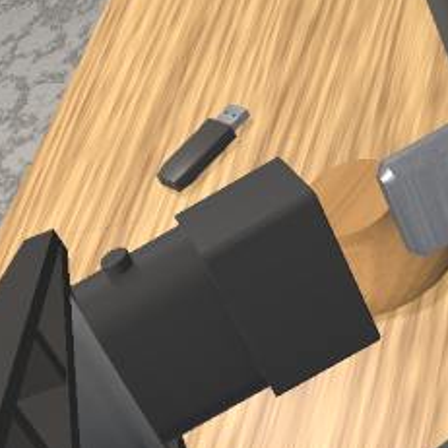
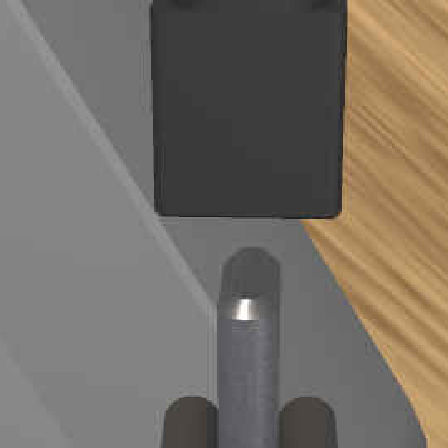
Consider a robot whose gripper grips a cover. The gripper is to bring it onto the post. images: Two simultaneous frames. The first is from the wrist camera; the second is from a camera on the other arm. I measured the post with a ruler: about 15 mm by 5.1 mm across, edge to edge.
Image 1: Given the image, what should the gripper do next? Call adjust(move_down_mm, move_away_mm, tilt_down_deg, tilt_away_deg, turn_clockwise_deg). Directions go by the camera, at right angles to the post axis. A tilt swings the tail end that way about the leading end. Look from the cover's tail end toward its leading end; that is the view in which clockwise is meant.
adjust(0.4, 0.0, 0, 0, 0)

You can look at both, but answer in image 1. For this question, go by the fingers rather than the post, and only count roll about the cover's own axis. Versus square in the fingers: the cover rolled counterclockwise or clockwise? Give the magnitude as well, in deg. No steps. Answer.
counterclockwise, 7°

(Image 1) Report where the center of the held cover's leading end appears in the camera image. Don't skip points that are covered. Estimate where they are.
(330, 247)

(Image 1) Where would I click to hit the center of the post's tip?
(394, 215)

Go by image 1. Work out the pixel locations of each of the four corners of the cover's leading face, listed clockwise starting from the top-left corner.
(277, 153), (315, 192), (383, 341), (342, 294)

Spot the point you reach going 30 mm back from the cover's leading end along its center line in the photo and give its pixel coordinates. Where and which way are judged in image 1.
(129, 361)

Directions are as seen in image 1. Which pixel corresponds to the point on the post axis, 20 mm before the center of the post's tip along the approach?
(258, 291)

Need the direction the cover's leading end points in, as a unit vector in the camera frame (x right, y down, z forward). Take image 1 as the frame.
[0.87, -0.49, -0.06]

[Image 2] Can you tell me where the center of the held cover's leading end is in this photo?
(253, 170)

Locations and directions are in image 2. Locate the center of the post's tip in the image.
(250, 272)

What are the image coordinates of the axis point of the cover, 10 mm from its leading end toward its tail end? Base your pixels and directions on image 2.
(253, 49)

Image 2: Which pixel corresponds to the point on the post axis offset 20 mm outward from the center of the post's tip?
(251, 38)

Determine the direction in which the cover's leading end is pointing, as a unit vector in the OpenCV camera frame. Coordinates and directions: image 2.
[0.00, 0.89, 0.45]

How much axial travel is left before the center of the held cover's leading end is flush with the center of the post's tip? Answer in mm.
9.1 mm

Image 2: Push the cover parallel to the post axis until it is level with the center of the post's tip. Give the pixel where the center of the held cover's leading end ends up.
(252, 273)

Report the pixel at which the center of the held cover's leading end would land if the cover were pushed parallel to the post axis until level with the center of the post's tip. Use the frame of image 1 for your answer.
(392, 212)
